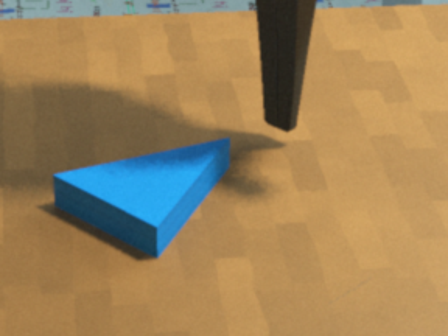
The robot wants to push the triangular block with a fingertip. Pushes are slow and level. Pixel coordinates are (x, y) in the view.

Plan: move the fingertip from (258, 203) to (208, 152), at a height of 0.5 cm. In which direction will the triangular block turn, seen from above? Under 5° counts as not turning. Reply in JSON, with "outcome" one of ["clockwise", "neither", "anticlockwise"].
{"outcome": "anticlockwise"}
